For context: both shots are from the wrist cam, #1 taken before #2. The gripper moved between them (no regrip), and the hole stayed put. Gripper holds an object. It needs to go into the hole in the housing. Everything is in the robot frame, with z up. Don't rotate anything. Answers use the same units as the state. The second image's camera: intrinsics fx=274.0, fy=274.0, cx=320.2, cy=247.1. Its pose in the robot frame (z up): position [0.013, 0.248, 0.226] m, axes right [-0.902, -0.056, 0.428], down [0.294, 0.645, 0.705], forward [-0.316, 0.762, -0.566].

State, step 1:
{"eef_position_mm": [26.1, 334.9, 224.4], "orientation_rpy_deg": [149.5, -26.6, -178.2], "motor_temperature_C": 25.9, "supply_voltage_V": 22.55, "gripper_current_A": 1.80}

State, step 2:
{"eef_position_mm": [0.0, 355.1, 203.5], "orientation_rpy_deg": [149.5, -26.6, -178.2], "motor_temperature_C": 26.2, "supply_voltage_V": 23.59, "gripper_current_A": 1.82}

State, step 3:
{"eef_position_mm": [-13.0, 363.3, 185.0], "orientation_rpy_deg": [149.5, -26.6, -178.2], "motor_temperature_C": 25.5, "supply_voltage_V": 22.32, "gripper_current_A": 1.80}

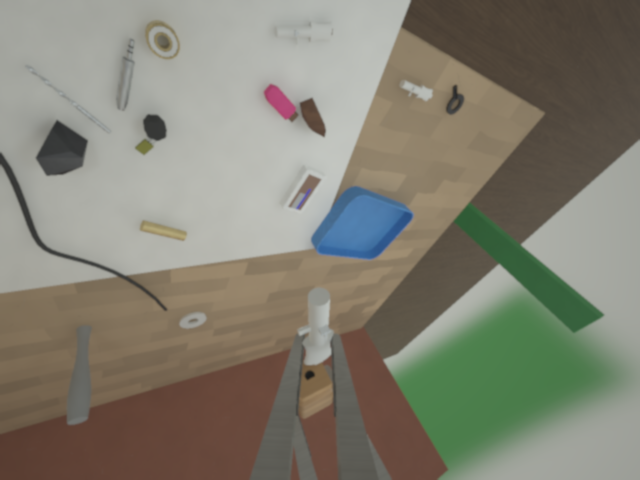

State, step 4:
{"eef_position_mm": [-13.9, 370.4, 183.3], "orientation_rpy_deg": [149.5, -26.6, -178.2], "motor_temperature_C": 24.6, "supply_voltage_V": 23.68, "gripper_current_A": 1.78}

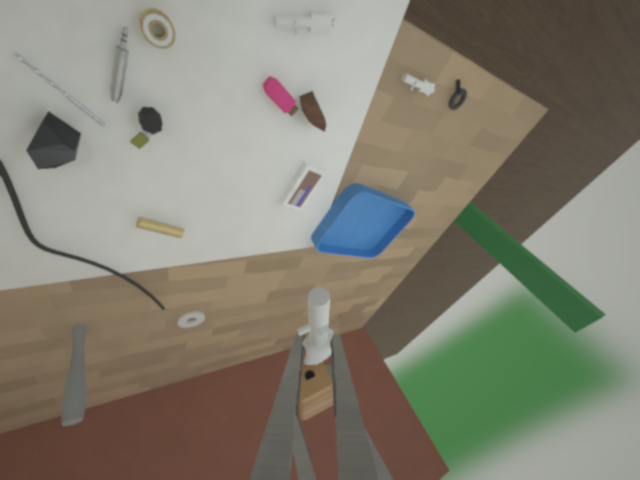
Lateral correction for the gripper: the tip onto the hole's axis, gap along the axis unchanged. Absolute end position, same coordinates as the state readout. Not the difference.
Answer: [-9.1, 370.4, 183.7]
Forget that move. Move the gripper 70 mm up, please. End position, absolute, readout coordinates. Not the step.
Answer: [-13.9, 370.4, 253.3]
